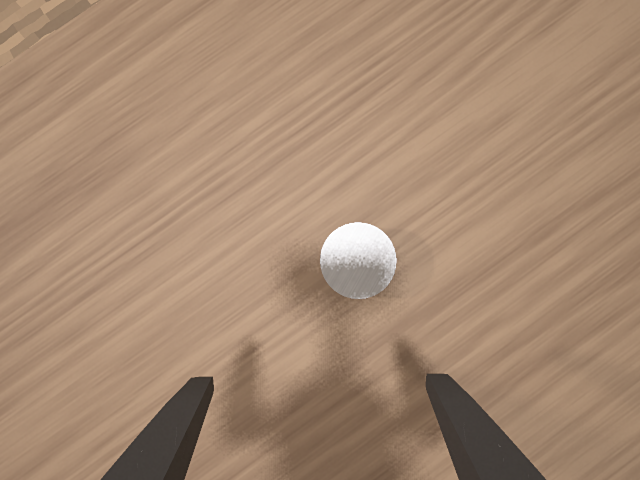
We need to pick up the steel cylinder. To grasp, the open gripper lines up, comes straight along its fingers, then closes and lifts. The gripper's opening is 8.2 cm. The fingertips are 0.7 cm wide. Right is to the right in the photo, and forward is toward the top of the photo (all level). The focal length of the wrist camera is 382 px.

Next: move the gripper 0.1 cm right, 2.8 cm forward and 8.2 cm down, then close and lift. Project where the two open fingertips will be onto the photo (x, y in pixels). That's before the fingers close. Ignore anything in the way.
(253, 291) and (388, 289)

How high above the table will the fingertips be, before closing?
1.8 cm

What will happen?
A finger catches its edge, and pushes it aside.
